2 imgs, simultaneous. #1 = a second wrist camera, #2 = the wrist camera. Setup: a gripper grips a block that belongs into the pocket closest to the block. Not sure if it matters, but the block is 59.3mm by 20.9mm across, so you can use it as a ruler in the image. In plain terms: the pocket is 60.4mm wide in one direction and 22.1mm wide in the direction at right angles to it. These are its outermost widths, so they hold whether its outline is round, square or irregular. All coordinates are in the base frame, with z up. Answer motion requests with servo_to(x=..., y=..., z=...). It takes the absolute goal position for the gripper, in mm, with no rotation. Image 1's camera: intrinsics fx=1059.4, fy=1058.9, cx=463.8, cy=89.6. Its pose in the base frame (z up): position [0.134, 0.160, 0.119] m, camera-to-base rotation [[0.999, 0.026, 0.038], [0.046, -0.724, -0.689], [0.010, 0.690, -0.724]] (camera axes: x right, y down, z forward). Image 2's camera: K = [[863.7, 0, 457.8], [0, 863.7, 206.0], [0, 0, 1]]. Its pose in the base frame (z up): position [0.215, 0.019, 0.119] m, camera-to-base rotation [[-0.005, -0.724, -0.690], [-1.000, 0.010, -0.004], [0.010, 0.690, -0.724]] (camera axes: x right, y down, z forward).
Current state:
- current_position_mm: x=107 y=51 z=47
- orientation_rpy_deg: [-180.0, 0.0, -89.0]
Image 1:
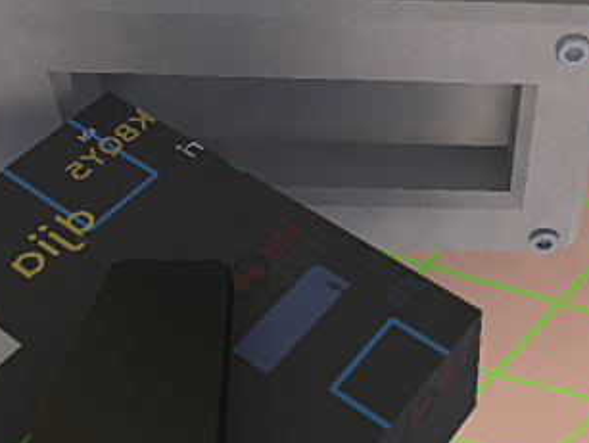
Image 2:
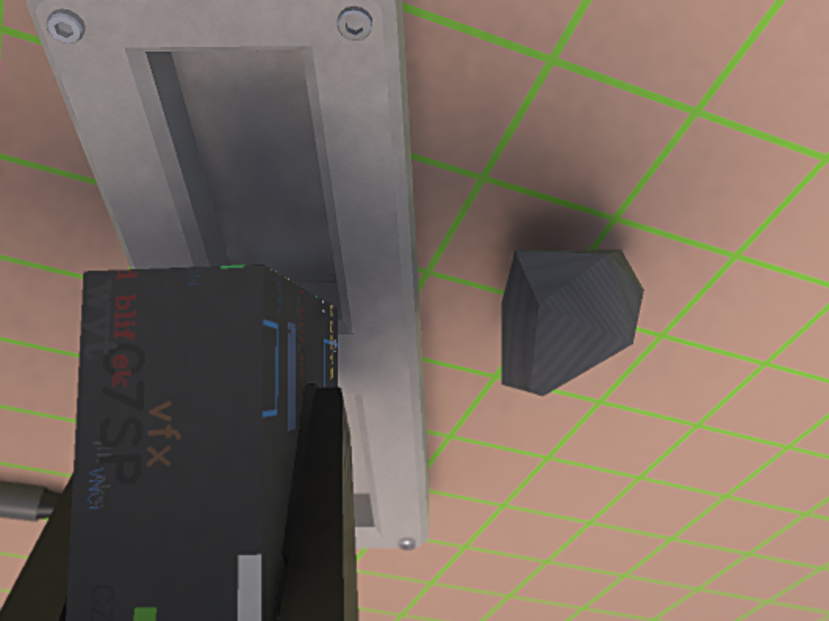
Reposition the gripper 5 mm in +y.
servo_to(x=107, y=56, z=47)
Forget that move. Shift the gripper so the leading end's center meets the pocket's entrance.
servo_to(x=107, y=51, z=30)
